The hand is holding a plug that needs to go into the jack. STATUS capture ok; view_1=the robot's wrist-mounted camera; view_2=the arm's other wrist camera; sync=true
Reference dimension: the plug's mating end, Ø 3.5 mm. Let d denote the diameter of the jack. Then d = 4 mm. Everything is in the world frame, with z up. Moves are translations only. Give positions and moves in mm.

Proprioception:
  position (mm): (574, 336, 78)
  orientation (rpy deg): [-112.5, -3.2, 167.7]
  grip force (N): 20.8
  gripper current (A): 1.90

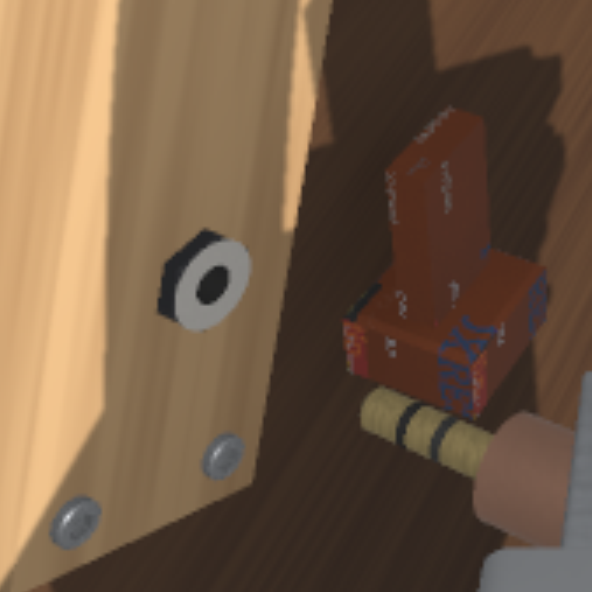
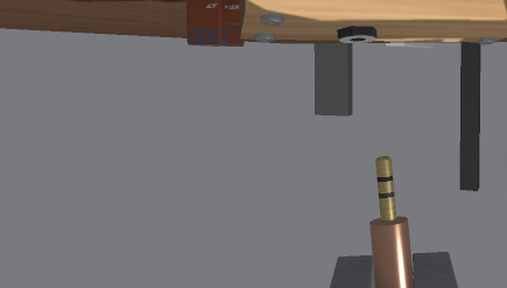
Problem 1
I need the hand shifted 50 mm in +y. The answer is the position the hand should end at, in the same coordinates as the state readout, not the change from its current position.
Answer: (574, 386, 78)
